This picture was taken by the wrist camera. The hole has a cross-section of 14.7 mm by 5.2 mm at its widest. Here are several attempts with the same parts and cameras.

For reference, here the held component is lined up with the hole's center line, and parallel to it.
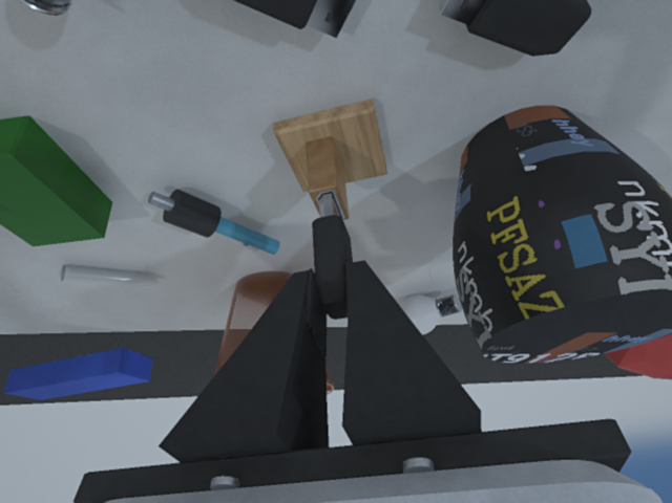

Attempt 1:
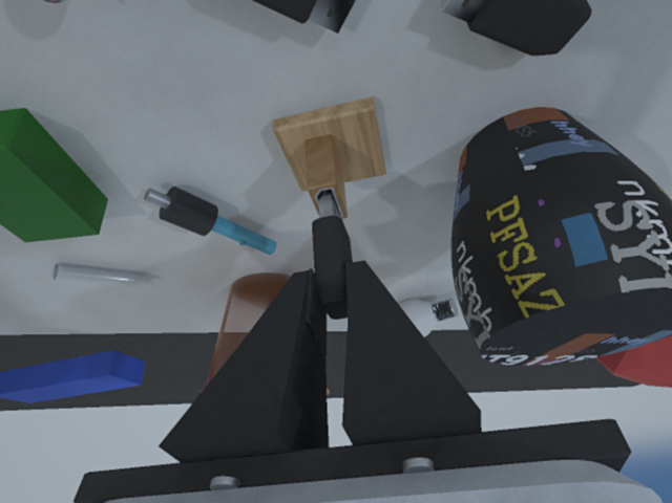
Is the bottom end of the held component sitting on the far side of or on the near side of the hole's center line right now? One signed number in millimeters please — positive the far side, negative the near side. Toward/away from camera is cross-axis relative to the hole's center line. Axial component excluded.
1.6

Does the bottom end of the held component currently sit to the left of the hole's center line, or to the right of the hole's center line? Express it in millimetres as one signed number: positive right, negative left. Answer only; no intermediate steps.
0.2
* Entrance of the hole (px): [328, 204]
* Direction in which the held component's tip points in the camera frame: [-0.08, -0.86, 0.50]

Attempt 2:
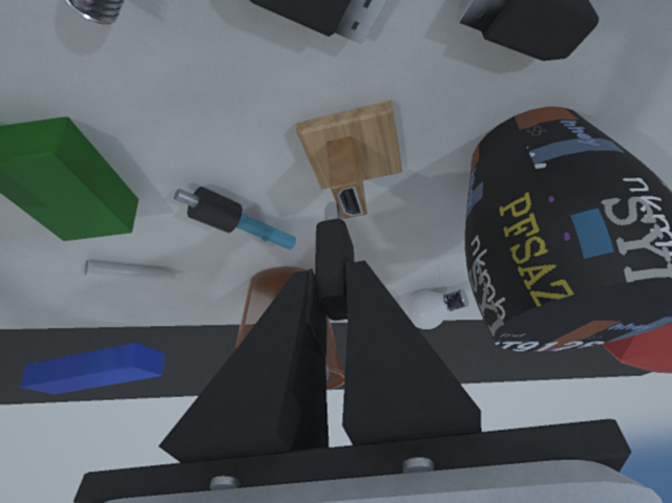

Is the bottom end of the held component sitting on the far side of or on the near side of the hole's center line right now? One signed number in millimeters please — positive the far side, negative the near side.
-1.0

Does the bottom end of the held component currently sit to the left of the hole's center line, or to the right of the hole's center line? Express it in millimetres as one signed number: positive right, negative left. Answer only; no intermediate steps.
-5.4
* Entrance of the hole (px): [349, 202]
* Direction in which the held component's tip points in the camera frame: [-0.01, -0.77, 0.63]

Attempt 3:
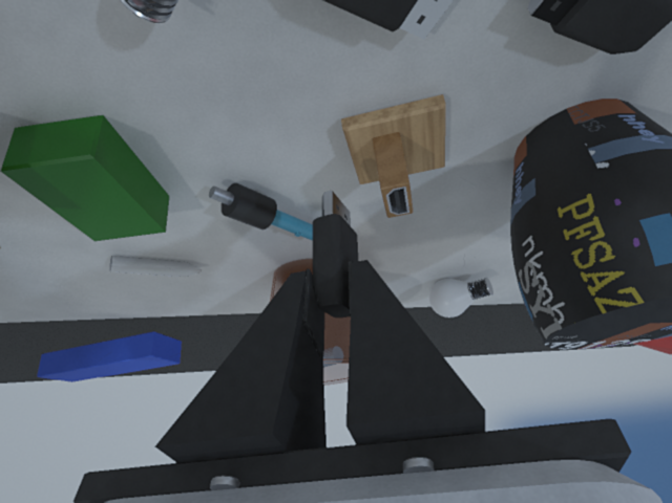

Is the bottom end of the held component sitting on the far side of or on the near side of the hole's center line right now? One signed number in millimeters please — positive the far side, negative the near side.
-7.1

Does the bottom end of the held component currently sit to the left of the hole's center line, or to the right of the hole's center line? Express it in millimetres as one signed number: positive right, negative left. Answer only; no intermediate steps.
-20.0
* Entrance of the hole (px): [397, 202]
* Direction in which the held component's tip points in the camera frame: [-0.02, -0.91, 0.41]

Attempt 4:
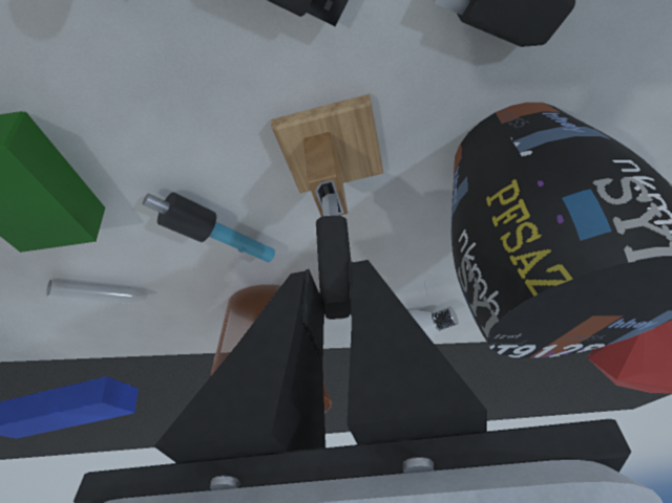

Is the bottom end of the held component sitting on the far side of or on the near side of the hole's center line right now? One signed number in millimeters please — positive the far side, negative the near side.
1.6

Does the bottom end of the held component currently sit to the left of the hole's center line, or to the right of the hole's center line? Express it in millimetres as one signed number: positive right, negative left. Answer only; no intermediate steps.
-0.2
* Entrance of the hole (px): [328, 199]
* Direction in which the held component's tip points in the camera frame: [-0.07, -0.87, 0.48]

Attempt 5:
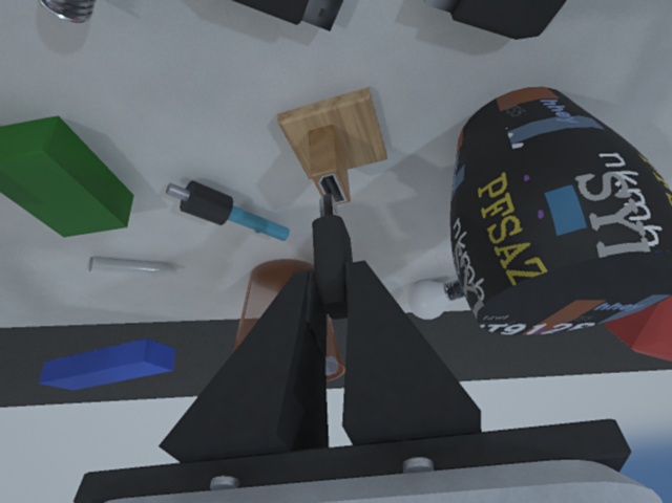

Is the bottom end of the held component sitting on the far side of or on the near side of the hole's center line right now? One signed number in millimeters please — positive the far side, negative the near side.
-5.1

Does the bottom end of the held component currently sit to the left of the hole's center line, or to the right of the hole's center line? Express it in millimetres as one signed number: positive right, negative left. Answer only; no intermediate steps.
-1.1
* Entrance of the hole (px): [331, 189]
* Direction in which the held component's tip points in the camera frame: [-0.07, -0.87, 0.48]

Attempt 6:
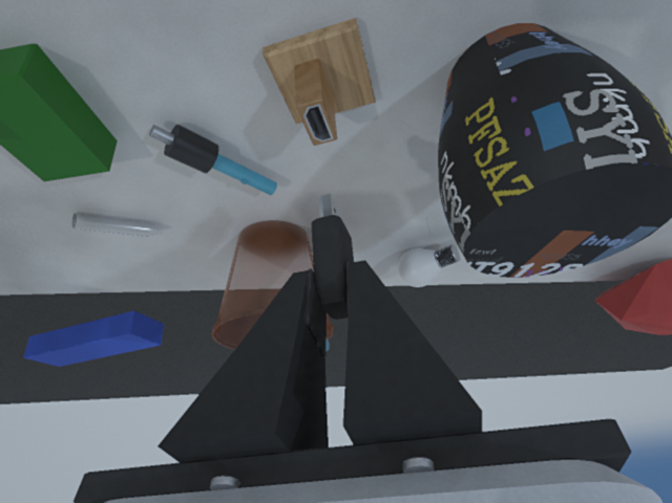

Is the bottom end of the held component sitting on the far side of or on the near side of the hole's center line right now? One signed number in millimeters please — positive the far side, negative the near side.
7.9

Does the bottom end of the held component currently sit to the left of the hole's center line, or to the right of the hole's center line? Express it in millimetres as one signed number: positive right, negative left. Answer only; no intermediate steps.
2.0
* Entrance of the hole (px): [317, 124]
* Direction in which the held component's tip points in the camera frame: [-0.07, -0.87, 0.48]

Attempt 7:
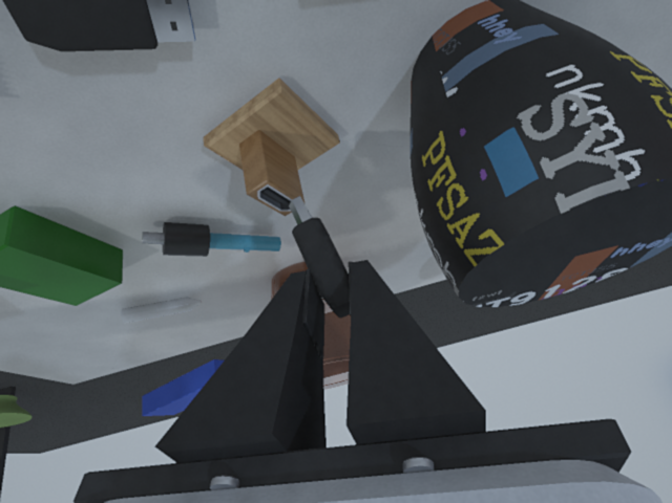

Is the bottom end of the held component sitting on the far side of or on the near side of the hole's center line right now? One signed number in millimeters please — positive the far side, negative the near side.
0.8

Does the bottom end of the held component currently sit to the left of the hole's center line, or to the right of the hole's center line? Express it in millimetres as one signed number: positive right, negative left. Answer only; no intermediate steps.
6.4
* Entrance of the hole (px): [277, 200]
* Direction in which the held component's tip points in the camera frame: [-0.40, -0.83, 0.38]
